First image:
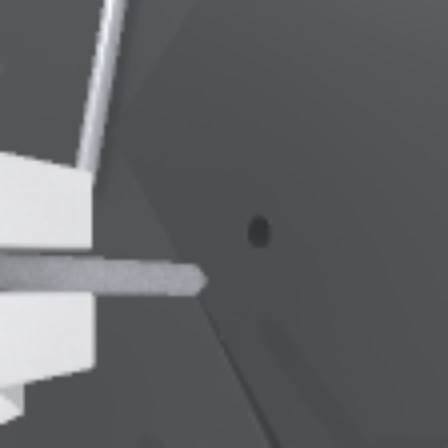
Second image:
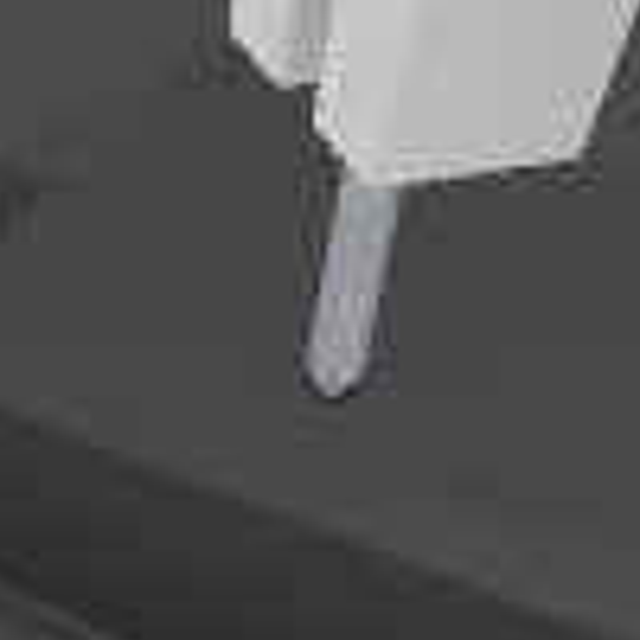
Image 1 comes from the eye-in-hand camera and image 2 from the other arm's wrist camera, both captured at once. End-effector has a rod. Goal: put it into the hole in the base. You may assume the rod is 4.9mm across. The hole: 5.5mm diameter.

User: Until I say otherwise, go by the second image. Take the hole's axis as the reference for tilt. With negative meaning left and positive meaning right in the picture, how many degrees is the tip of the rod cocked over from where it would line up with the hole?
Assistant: -4°
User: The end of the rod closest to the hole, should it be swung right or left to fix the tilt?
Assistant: It should be swung right.
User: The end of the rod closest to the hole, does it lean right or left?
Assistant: It leans left.
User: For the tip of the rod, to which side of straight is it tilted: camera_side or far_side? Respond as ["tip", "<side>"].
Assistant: ["tip", "camera_side"]
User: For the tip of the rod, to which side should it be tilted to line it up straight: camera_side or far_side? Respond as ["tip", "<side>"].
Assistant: ["tip", "far_side"]
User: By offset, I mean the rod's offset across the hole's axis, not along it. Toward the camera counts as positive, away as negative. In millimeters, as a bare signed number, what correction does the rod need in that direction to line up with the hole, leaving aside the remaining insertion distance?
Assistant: -9
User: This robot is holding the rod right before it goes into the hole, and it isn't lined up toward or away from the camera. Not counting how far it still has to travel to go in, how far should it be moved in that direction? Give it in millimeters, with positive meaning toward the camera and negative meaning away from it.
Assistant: -9 mm
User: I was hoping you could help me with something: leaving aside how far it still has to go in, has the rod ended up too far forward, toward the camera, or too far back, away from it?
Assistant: forward
